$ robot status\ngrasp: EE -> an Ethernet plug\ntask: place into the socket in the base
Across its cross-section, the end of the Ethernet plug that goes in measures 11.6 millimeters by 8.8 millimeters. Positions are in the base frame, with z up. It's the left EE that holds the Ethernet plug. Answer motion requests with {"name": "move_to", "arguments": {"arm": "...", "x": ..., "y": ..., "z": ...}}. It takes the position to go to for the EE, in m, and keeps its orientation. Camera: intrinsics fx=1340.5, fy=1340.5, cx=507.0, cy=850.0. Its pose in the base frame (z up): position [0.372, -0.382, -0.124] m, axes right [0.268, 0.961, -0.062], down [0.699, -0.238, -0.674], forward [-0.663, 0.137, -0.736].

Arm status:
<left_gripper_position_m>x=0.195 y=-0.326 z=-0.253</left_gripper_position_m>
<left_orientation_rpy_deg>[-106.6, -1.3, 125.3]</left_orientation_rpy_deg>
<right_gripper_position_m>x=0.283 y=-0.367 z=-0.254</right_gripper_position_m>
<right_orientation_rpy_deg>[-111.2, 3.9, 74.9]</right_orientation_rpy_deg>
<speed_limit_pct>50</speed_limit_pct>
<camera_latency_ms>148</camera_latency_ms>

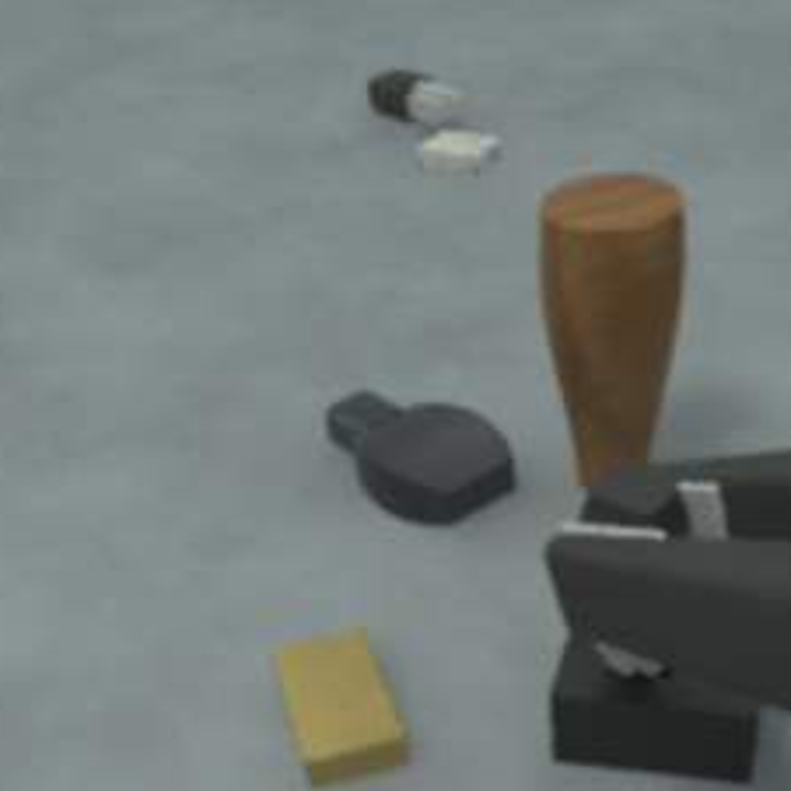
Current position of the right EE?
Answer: x=0.283 y=-0.367 z=-0.254
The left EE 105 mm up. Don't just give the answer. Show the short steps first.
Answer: Now at x=0.195 y=-0.326 z=-0.253
Move by x=0.000 y=0.000 z=0.105
x: 0.195 + 0.000 = 0.195
y: -0.326 + 0.000 = -0.326
z: -0.253 + 0.105 = -0.148
Final answer: {"name": "move_to", "arguments": {"arm": "left", "x": 0.195, "y": -0.326, "z": -0.148}}
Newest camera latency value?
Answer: 148 ms
